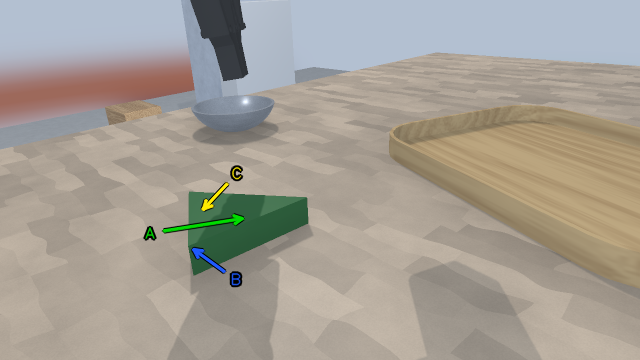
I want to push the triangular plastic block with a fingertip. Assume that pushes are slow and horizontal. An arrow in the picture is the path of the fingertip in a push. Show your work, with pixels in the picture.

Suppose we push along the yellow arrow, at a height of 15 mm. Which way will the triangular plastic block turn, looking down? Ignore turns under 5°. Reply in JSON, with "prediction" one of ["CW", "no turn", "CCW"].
Center of mass: (231, 222)
Path: (226, 184) to (203, 209)
Looking along the push, its line passes 23 mm right of the center of mass.
Pushing on the right turns it counterclockwise.
Answer: {"prediction": "CCW"}
